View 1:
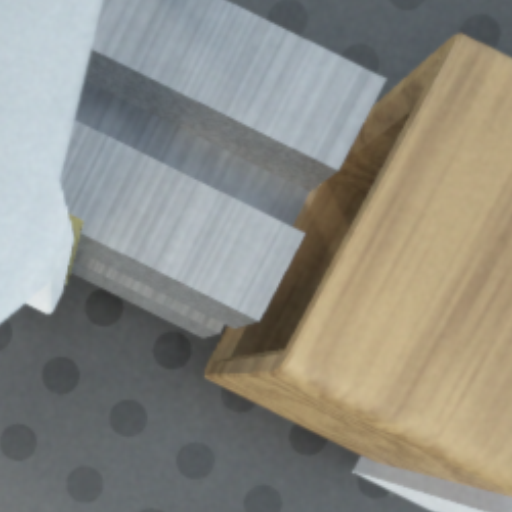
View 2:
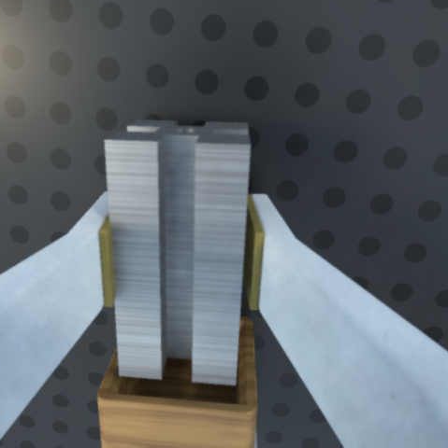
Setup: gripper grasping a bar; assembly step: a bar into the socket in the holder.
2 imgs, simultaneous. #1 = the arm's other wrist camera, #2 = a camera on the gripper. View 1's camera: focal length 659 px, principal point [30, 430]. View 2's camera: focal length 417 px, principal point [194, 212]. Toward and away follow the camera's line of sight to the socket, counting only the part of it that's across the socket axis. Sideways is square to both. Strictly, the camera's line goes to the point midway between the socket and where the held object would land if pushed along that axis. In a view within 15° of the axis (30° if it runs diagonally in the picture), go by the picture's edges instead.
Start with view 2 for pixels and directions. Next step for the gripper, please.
It's lined up and straight, so slide it straight in.
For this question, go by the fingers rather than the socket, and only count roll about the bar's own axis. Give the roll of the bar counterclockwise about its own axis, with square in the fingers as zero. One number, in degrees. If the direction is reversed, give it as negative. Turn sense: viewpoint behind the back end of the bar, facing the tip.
-5
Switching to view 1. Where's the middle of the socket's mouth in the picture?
[301, 242]
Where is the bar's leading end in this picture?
[278, 232]
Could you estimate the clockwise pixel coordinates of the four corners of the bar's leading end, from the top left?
[292, 166], [386, 79], [259, 321], [203, 338]
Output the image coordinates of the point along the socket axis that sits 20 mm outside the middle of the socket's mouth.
[170, 177]
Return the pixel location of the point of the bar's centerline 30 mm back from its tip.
[81, 134]
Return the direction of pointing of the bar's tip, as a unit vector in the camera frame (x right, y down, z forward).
[0.89, 0.45, -0.01]
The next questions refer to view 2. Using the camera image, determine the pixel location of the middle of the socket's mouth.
[184, 352]
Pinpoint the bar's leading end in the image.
[183, 343]
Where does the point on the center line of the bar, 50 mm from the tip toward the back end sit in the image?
[184, 175]
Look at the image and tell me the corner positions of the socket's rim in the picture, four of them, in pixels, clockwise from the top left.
[142, 317], [239, 323], [239, 398], [116, 387]
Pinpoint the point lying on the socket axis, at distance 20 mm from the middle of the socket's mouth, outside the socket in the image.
[185, 293]
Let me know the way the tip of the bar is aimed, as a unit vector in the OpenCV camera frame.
[-0.01, 0.94, 0.35]
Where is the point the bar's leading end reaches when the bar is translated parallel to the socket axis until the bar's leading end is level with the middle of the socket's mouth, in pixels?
[183, 352]
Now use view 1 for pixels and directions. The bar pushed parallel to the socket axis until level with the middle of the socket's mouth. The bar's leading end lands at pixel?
[301, 243]
